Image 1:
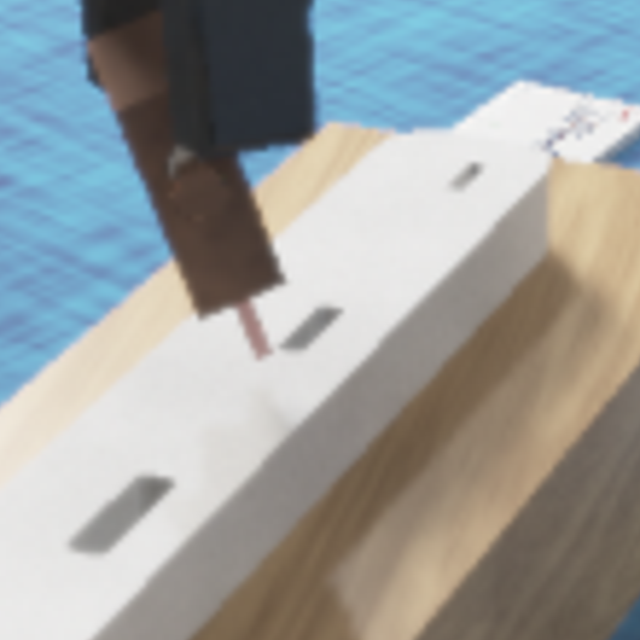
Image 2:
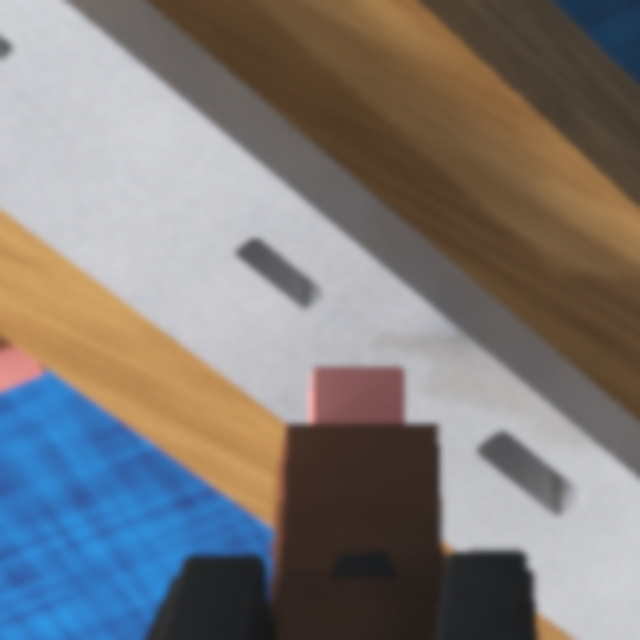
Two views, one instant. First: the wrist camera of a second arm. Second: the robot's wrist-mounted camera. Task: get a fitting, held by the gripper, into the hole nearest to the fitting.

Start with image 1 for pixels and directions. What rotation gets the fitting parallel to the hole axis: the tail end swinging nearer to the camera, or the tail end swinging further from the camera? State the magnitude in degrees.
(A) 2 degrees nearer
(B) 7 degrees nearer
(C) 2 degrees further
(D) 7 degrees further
D

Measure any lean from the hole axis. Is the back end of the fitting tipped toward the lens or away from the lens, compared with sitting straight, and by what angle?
Toward the lens, 7°

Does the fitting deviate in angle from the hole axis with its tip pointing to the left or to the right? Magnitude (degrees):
15 degrees right

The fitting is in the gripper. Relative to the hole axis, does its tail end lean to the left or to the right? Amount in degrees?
15 degrees left

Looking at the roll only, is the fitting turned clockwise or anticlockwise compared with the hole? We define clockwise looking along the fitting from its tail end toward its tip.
Anticlockwise

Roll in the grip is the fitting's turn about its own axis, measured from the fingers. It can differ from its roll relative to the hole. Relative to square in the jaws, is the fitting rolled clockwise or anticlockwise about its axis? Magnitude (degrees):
13 degrees clockwise

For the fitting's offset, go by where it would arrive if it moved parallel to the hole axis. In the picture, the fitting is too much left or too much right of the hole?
Too much left

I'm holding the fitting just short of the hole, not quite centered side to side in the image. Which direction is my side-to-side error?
Leftward.

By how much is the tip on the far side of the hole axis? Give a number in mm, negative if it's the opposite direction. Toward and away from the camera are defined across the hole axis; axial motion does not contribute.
-10.0

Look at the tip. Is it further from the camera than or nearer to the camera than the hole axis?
Nearer
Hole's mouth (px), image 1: (311, 328)
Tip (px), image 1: (255, 334)
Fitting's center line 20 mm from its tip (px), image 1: (184, 155)
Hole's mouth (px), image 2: (280, 273)
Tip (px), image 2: (357, 370)
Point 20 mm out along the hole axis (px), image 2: (262, 425)
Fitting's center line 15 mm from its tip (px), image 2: (356, 519)
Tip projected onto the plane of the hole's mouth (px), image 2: (359, 336)
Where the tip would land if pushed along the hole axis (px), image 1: (258, 379)
